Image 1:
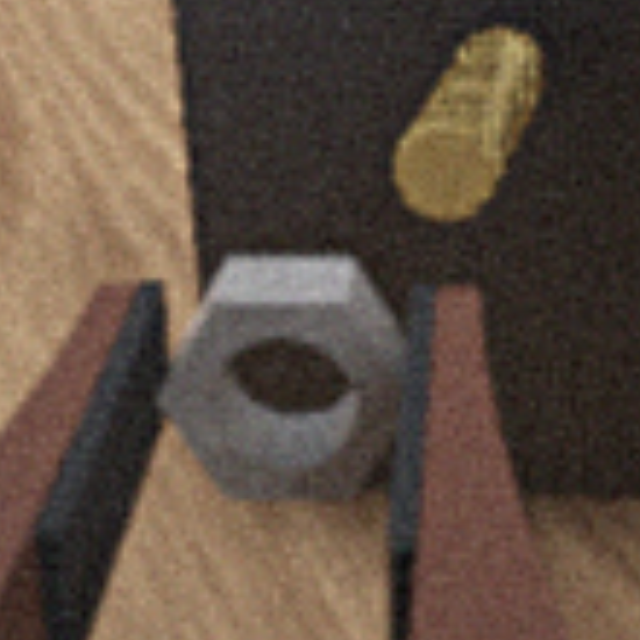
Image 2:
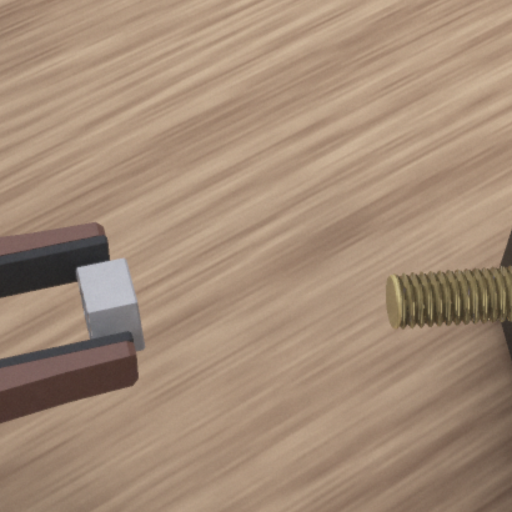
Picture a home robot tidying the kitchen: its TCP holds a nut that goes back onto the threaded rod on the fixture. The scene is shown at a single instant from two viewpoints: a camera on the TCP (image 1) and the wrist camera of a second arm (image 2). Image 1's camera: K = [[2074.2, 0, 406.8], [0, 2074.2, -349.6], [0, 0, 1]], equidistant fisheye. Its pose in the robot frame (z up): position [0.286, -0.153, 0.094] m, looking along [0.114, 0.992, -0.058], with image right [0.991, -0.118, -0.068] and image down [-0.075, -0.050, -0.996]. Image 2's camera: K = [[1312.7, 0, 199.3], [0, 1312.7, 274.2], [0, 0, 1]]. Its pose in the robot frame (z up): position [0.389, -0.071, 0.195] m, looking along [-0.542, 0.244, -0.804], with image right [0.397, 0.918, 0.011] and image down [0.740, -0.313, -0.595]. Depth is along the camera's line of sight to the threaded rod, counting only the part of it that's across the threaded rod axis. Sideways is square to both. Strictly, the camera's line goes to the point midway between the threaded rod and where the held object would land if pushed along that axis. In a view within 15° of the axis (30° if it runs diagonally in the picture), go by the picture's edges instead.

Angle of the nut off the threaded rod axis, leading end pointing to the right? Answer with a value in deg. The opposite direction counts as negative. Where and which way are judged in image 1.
-8

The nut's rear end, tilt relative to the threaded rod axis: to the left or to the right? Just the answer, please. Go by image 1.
Right

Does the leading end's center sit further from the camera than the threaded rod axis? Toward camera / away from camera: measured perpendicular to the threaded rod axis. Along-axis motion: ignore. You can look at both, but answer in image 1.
Yes

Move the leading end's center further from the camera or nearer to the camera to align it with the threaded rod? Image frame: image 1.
Nearer

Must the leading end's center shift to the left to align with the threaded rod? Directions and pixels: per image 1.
No

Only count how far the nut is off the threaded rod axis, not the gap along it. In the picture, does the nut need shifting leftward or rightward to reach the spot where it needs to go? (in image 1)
It needs shifting rightward.
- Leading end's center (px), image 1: (294, 355)
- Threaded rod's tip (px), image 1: (443, 172)
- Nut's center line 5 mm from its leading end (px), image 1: (286, 390)
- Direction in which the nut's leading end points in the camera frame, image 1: [0.04, -0.09, 1.00]
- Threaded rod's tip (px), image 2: (391, 302)
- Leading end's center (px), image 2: (134, 304)
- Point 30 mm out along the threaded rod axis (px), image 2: (177, 317)
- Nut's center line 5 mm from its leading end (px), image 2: (98, 312)
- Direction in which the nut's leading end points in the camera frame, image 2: [0.97, -0.21, 0.13]
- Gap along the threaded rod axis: 35.8 mm
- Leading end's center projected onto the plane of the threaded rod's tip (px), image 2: (387, 286)
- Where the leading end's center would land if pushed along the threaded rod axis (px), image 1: (409, 172)

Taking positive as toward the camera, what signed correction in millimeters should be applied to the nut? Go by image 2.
+1.5 mm
